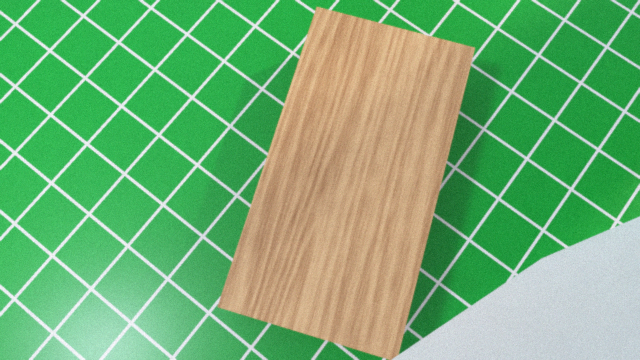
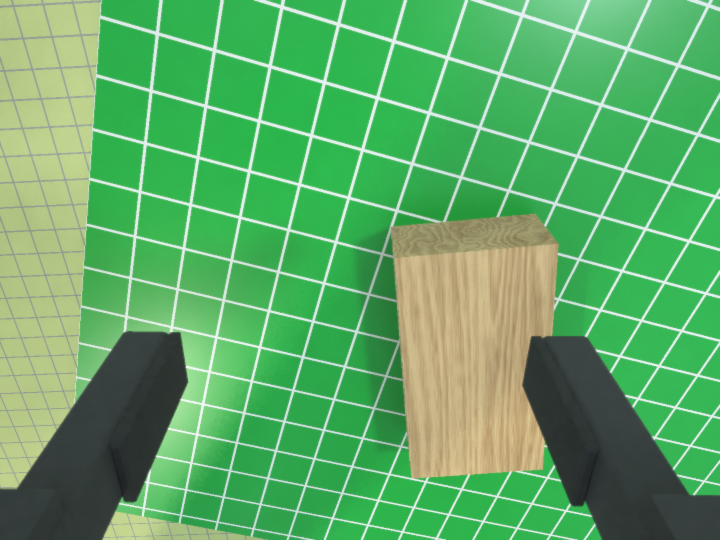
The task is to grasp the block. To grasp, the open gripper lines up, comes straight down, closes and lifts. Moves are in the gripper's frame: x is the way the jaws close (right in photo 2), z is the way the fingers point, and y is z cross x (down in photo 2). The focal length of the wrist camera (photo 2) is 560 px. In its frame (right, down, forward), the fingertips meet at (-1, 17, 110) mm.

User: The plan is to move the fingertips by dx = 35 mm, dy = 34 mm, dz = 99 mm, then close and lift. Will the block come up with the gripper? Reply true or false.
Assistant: false

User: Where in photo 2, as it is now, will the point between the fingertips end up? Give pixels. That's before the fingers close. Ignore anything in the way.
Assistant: (449, 279)

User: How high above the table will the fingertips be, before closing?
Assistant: 18 mm

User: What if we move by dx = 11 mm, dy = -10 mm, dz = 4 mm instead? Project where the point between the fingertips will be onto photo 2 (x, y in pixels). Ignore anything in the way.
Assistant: (413, 305)

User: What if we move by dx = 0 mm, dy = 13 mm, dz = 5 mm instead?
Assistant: (355, 392)

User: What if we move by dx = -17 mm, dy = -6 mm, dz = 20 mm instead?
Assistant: (282, 283)

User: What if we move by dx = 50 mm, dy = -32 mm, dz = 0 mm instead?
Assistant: (650, 209)

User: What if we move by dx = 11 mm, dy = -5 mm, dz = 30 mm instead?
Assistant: (400, 268)

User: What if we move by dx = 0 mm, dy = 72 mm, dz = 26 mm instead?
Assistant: (354, 504)

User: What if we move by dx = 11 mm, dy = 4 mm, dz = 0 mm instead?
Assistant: (409, 375)
